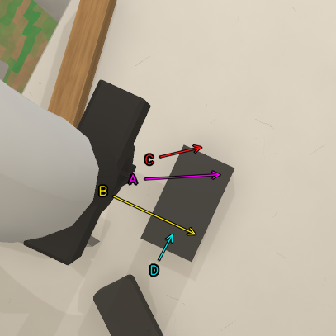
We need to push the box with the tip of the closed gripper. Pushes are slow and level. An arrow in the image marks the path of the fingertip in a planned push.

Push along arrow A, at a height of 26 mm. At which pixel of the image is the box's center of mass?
[189, 200]

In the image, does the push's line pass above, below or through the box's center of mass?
Above it

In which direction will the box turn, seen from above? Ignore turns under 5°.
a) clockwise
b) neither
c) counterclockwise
a
